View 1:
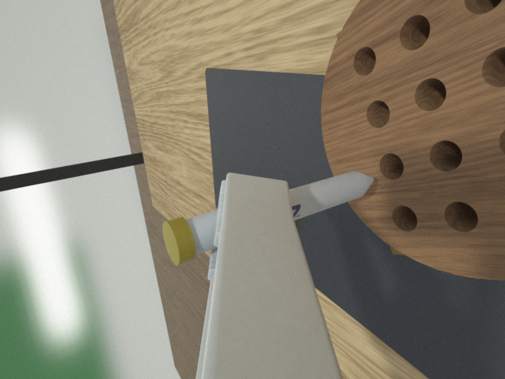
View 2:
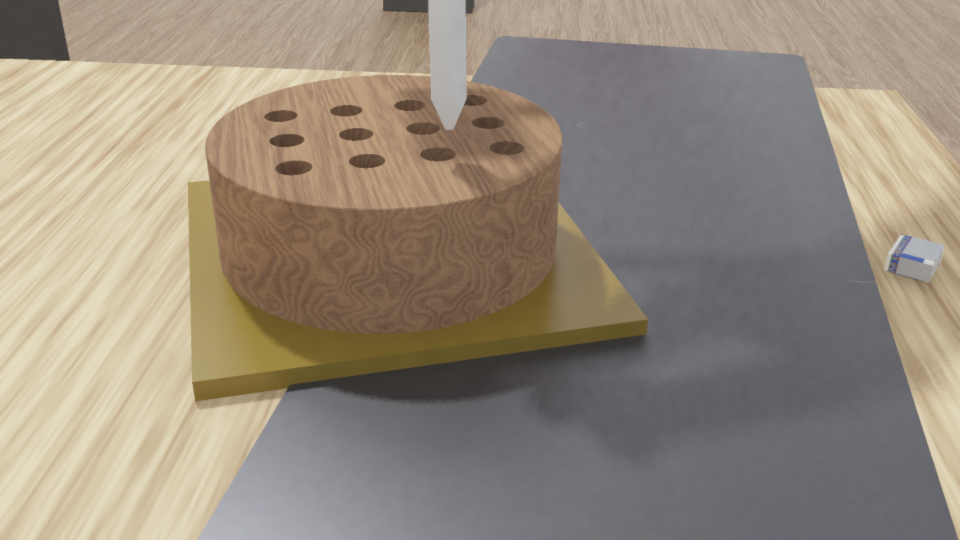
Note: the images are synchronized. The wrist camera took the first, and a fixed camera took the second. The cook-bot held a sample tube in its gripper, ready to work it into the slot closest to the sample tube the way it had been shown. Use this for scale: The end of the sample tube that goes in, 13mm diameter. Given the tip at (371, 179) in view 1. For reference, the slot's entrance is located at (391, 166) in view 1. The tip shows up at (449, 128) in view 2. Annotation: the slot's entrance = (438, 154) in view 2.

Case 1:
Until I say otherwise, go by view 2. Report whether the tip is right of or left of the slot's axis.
right
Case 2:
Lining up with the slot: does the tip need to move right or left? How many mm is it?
left, 4 mm
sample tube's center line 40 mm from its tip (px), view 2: (447, 21)
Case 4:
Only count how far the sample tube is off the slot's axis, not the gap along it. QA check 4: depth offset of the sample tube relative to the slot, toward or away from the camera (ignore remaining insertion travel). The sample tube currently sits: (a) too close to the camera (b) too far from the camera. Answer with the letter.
a
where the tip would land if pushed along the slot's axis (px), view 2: (449, 157)
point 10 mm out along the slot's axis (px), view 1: (378, 170)
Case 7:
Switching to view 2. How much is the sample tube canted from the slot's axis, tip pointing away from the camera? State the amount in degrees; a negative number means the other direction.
0
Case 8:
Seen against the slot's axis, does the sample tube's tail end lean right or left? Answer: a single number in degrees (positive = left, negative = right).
1
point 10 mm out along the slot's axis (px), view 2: (437, 129)
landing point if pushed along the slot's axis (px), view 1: (386, 174)
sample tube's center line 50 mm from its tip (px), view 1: (294, 203)
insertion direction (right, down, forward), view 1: [0.84, -0.24, 0.48]
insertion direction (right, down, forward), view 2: [-0.01, 0.87, 0.50]
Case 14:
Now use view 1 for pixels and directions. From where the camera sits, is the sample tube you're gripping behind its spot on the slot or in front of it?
Behind
